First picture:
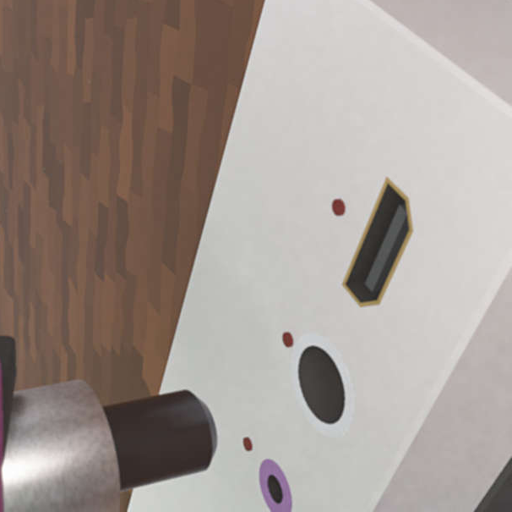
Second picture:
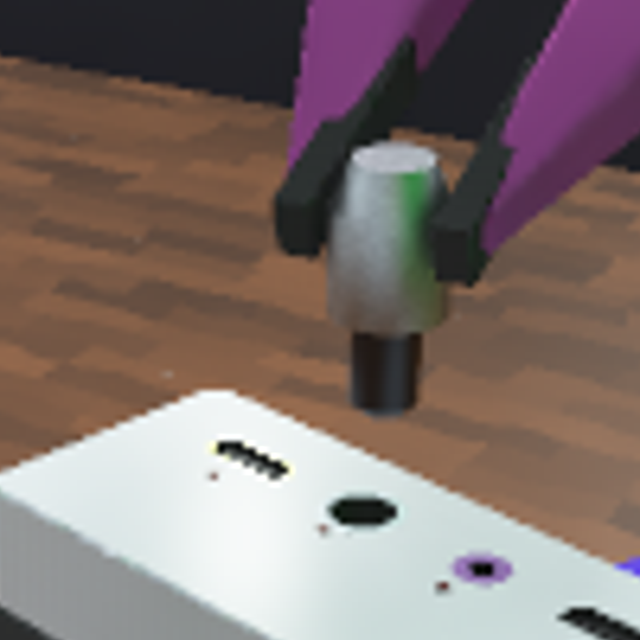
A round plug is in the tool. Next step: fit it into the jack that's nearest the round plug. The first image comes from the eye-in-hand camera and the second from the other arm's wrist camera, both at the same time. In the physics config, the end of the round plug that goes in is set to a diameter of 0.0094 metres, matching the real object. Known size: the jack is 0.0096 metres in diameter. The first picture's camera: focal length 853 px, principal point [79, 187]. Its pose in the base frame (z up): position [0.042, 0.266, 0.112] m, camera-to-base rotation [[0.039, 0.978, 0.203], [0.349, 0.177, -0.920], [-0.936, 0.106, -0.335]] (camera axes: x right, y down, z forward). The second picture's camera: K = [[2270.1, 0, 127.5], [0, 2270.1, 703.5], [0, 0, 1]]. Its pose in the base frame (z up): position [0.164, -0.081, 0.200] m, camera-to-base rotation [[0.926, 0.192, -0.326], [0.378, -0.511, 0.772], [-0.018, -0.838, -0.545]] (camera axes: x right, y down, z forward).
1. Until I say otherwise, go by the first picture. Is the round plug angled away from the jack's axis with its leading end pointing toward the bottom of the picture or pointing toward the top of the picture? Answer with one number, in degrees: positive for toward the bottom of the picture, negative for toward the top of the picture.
0

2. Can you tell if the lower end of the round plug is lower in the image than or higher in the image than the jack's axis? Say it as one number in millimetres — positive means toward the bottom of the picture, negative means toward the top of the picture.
1.9

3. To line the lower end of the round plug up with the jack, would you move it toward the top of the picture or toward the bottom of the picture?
up

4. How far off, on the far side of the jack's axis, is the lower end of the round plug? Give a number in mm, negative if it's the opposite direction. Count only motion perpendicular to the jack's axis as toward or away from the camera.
1.3
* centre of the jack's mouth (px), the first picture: [320, 384]
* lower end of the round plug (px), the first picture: [203, 427]
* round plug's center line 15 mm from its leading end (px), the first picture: [83, 454]
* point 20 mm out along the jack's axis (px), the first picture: [173, 416]
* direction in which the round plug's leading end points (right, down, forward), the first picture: [0.94, -0.11, 0.33]
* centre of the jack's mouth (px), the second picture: [362, 511]
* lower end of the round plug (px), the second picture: [383, 408]
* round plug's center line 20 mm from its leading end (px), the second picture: [389, 265]
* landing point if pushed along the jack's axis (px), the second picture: [377, 515]
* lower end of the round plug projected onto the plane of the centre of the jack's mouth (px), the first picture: [319, 401]
